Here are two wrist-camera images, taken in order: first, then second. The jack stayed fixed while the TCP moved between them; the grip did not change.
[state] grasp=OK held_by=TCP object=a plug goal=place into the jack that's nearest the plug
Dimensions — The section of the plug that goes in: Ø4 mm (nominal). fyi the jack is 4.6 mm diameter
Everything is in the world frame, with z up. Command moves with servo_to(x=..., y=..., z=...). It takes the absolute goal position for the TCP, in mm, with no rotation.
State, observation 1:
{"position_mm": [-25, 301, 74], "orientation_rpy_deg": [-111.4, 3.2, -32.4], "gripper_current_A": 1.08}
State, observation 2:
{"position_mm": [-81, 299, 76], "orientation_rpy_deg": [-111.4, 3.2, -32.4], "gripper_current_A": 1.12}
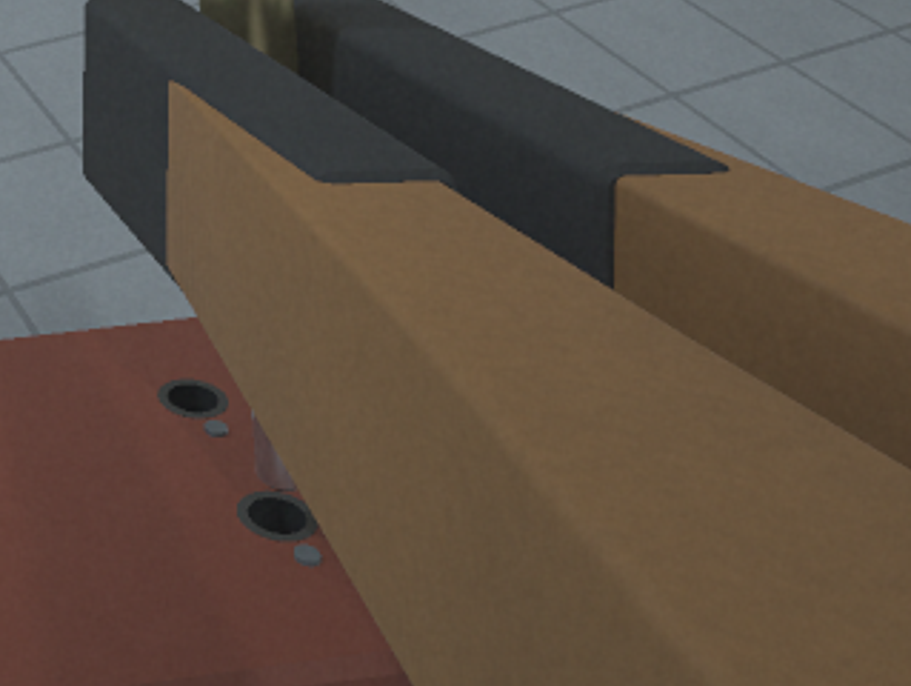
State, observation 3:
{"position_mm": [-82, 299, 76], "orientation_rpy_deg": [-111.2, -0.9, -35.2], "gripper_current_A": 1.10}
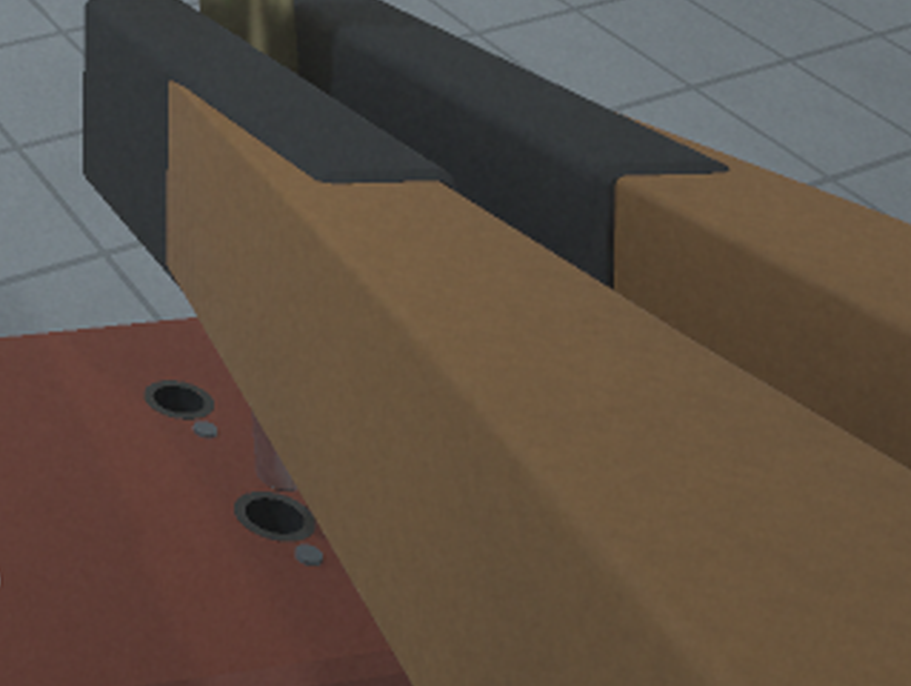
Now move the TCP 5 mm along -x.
servo_to(x=-87, y=299, z=76)
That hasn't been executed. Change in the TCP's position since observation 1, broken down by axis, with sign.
[-57, -2, 2]
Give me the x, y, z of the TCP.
[-82, 299, 76]
